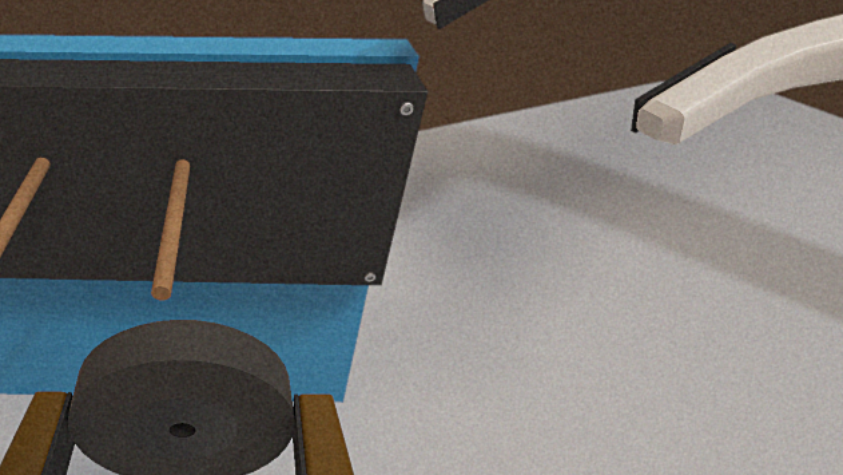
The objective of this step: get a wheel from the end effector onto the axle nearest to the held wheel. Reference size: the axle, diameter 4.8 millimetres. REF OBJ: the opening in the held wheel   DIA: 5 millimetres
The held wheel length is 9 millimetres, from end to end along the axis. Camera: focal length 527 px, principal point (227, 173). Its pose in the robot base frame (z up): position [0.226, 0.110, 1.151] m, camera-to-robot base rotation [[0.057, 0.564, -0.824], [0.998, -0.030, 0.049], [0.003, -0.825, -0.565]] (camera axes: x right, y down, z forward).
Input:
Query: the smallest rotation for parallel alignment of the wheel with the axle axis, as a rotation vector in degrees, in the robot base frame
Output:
[0, 0, -2]
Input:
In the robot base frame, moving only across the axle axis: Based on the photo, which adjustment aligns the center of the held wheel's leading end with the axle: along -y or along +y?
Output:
-y
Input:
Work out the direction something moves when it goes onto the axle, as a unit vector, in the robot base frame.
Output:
[-1.00, 0.08, 0.00]
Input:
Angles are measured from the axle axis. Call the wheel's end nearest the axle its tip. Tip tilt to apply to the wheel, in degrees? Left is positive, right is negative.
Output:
-2°
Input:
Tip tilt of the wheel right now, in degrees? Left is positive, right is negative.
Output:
+2°
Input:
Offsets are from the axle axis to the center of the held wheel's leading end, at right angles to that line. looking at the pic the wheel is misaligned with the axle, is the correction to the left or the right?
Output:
to the left
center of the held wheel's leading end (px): (184, 386)
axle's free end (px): (161, 293)
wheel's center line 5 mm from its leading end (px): (183, 409)
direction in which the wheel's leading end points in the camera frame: [-0.02, -0.57, 0.82]
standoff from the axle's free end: 24 mm
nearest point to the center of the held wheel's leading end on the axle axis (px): (145, 383)
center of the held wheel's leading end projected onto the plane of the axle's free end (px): (193, 296)
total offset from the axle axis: 8 mm
